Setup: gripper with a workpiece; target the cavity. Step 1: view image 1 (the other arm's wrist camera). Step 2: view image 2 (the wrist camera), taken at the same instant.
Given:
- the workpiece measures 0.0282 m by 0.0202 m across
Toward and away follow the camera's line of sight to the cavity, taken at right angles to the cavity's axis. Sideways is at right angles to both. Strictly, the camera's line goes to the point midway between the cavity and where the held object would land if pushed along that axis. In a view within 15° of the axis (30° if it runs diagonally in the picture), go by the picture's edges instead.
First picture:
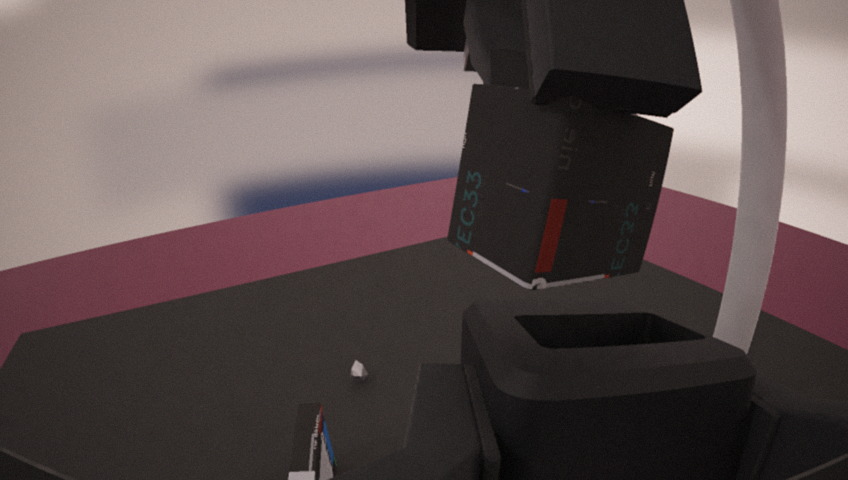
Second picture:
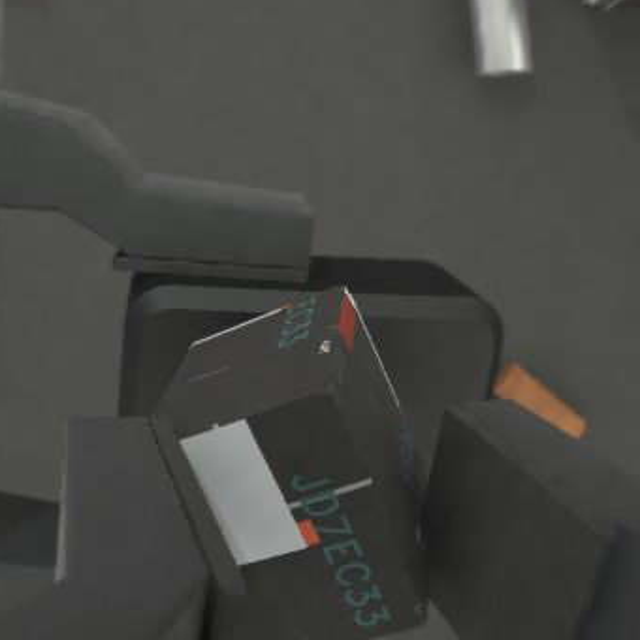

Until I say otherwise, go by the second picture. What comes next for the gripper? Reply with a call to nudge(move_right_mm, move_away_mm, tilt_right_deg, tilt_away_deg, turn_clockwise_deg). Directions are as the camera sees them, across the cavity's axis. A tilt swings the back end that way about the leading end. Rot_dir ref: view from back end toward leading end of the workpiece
nudge(-4.7, 10.8, 16, 0, 31)
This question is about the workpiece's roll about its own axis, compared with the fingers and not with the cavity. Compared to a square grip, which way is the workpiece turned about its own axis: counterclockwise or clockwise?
counterclockwise
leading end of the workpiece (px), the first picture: (548, 256)
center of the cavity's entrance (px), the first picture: (607, 327)
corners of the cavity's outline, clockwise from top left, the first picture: (511, 315), (649, 312), (710, 338), (543, 349)
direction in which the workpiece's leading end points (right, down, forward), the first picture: [-0.15, 0.95, 0.29]
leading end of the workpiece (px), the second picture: (312, 416)
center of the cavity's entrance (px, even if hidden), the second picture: (287, 459)
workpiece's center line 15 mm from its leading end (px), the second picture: (296, 488)
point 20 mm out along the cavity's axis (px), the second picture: (308, 536)
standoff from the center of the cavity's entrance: 12.3 mm
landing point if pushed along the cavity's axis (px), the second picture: (297, 379)
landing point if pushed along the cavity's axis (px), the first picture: (543, 329)
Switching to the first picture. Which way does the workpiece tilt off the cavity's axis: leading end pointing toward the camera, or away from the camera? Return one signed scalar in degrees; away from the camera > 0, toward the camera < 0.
11.0
